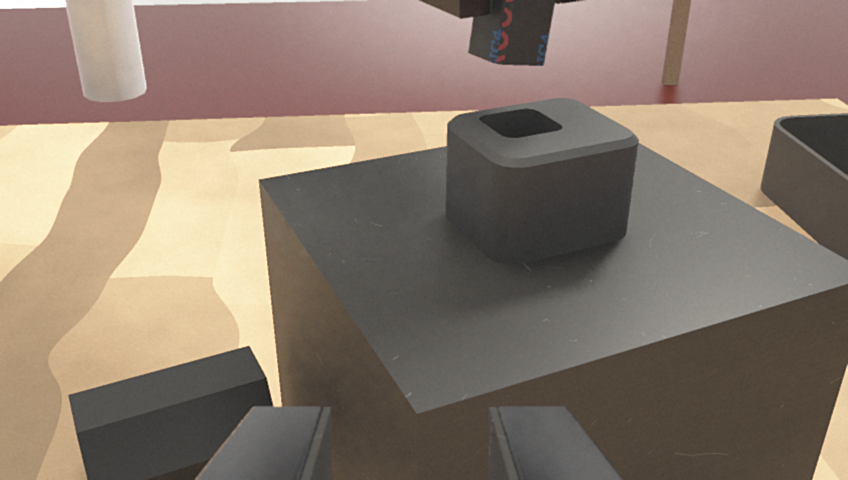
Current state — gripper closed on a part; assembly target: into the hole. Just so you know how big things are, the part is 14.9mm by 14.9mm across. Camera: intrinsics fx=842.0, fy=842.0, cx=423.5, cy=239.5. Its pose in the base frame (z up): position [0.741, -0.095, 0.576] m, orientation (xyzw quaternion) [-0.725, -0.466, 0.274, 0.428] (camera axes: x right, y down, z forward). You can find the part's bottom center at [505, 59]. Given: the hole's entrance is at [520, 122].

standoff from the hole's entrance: 14 mm
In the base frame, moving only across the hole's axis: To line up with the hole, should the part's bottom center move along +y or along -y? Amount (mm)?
1 mm +y
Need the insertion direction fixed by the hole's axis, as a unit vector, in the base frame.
[0.00, 0.00, -1.00]
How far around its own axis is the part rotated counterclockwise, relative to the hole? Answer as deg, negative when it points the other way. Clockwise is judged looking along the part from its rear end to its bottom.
3
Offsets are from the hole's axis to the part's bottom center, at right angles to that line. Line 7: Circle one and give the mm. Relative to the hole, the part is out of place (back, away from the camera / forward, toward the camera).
Back, away from the camera, 5 mm
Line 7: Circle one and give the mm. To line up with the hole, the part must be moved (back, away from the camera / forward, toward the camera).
Forward, toward the camera, 5 mm
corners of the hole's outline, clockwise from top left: [474, 116], [532, 107], [568, 129], [507, 139]
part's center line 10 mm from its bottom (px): [512, 17]
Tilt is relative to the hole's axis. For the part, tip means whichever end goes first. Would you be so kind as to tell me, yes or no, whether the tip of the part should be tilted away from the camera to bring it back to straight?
Yes
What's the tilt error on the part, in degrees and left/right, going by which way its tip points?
6° left
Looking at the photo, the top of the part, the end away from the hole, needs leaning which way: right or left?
left
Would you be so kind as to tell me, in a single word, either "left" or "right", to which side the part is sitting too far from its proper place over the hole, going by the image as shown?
left
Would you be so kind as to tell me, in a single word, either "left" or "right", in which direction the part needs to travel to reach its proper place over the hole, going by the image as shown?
right
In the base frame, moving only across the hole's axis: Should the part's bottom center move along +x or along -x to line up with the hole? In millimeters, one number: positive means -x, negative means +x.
-7
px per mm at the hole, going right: 4.1
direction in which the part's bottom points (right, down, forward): [-0.12, 0.92, 0.37]
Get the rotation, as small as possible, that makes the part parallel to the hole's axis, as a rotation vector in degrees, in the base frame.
[9, 4, 0]
